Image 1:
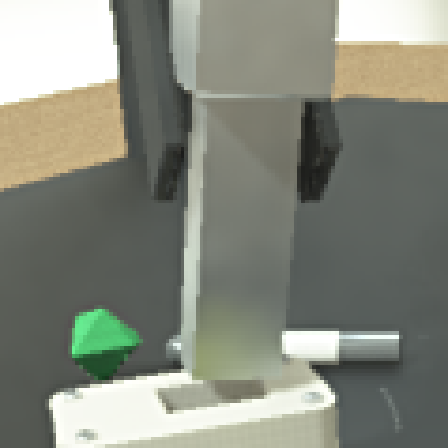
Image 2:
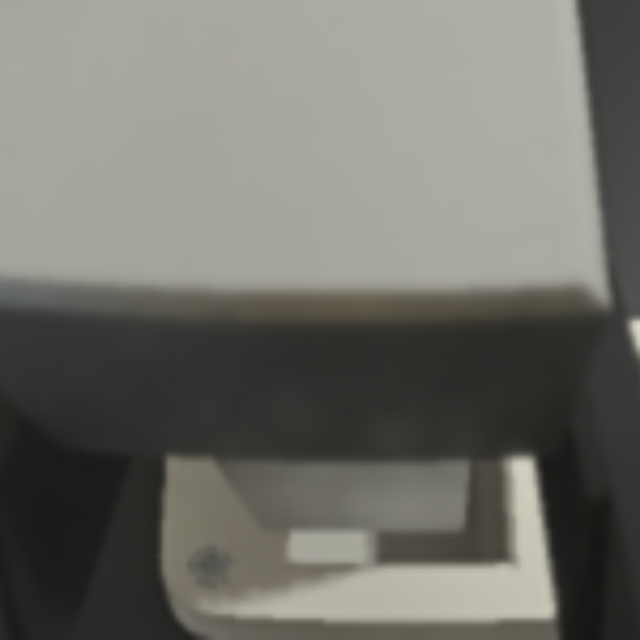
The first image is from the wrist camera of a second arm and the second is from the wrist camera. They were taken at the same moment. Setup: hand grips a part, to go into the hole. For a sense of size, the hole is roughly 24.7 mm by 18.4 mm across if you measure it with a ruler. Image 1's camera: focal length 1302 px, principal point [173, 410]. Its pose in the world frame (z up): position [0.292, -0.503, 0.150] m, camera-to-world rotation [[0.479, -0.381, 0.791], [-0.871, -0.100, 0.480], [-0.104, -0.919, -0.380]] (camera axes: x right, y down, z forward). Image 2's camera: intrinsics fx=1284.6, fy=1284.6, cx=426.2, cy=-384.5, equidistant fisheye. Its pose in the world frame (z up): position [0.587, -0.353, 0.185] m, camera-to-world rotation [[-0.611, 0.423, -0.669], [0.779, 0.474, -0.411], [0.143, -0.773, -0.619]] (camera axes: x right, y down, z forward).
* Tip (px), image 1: [229, 368]
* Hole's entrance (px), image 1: [211, 390]
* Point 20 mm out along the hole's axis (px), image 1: [203, 312]
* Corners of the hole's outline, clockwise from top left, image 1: [155, 386], [251, 370], [269, 395], [168, 412]
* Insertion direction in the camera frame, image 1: [0.10, 0.92, 0.38]
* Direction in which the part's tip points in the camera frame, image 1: [-0.04, 0.93, 0.35]
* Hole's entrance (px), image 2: [399, 489]
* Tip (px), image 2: [362, 467]
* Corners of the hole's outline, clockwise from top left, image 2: [292, 412], [503, 417], [510, 562], [289, 560]
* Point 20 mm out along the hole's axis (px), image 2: [424, 449]
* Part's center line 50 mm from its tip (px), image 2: [328, 327]
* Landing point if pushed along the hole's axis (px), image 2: [357, 477]
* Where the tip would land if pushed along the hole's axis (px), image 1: [231, 389]
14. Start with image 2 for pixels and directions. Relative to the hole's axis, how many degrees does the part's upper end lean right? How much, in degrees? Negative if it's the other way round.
-8.7
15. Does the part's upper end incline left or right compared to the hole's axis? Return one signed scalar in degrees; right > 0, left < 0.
-8.7
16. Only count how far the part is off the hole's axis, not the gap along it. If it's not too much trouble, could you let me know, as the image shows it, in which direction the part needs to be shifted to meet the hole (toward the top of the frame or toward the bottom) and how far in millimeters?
Toward the bottom of the frame, 1 mm
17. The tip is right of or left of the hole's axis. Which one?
Left
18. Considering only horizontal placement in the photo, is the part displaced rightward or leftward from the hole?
It's displaced leftward.
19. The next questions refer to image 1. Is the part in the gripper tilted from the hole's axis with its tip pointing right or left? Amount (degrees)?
Left, 8.5°
